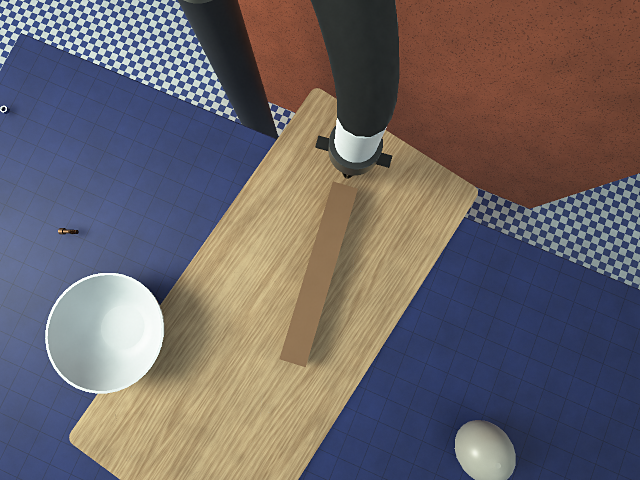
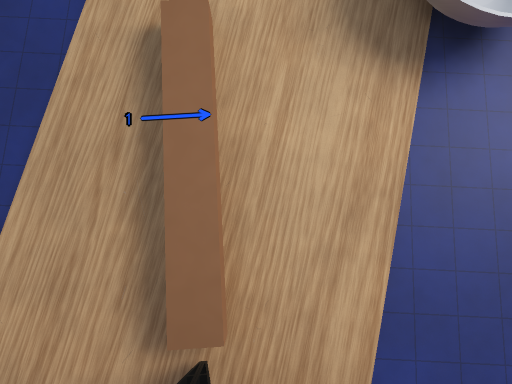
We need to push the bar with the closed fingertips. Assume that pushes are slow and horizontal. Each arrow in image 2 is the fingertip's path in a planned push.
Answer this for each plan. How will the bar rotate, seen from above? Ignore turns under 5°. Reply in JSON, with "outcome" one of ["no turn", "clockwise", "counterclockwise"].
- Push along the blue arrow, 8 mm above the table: {"outcome": "clockwise"}
